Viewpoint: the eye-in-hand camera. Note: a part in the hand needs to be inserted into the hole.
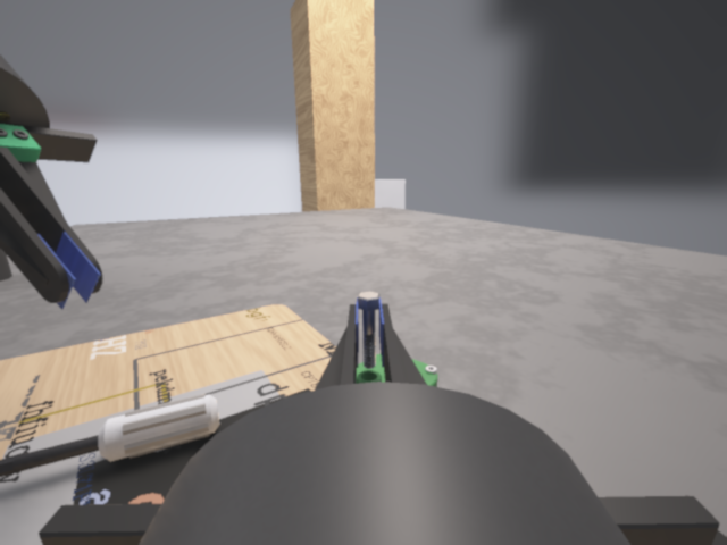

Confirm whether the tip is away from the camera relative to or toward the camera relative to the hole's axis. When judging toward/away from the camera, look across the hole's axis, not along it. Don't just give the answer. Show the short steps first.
Tip at (369, 365), hole at (369, 376)
Gap along the axis ≈ 0.1 mm
Pushed straight in, it lands at (369, 366)
Its miss has a component of 10.0 px away from the camera
Scale that way ≈ 1.18 px/mm
Offset = 10.0 / 1.18 = 8.5 mm
Answer: Away
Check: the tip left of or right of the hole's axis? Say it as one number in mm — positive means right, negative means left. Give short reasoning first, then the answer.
Tip at (369, 365), hole at (369, 376)
Gap along the axis ≈ 0.1 mm
Pushed straight in, it lands at (369, 366)
Its miss has a component of 0.4 px right
Scale that way ≈ 2.23 px/mm
Offset = 0.4 / 2.23 = 0.2 mm
Answer: 0.2
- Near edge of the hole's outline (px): (369, 380)
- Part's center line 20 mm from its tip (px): (369, 325)
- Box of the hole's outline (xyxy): [361, 371, 377, 380]
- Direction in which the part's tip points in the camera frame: [0.01, 0.96, 0.26]
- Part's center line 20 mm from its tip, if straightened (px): (369, 325)
